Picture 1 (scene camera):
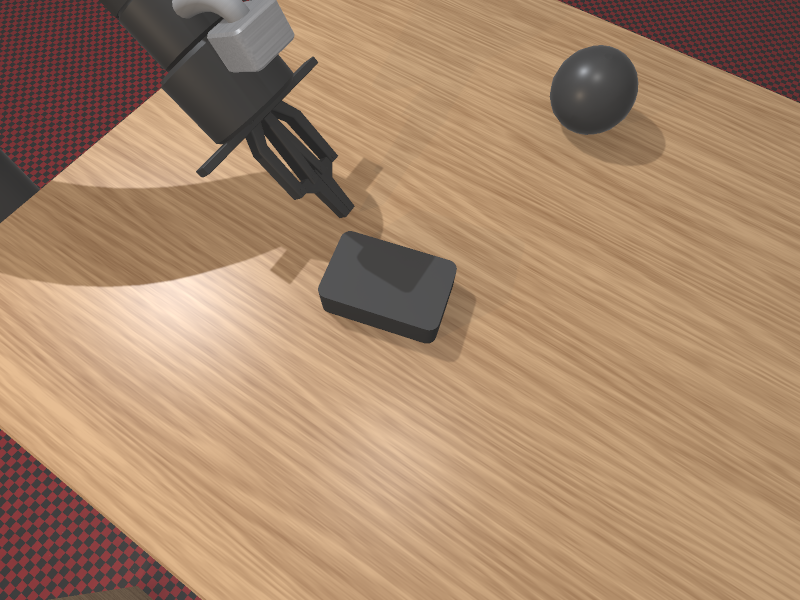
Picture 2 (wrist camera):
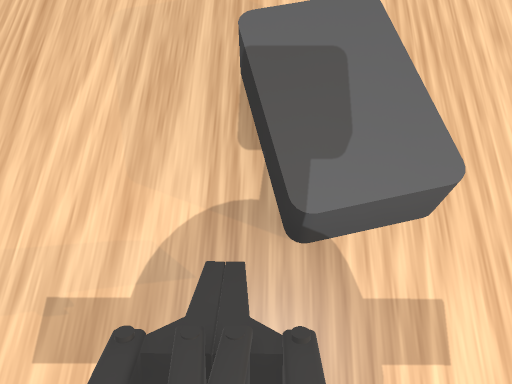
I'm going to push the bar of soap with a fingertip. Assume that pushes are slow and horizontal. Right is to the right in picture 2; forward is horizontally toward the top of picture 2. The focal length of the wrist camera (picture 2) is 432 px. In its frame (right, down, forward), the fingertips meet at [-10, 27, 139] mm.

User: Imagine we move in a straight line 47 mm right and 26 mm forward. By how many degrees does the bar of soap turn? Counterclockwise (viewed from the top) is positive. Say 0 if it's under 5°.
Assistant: 21

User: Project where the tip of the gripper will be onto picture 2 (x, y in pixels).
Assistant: [363, 203]

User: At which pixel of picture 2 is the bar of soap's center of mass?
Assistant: [334, 110]
